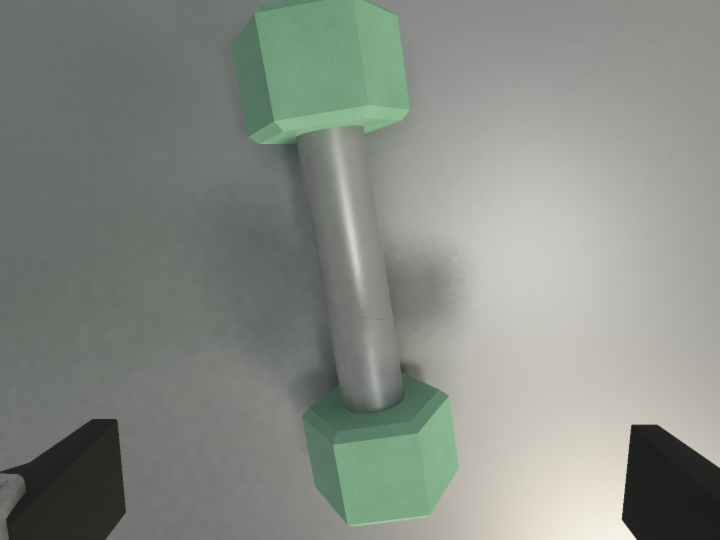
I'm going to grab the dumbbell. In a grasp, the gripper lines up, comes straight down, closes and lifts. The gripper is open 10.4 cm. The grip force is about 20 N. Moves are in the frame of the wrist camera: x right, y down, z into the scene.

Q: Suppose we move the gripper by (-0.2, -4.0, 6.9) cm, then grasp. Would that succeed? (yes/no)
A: no

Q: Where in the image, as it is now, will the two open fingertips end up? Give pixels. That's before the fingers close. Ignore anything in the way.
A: (213, 272) and (510, 273)

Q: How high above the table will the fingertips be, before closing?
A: 3.3 cm
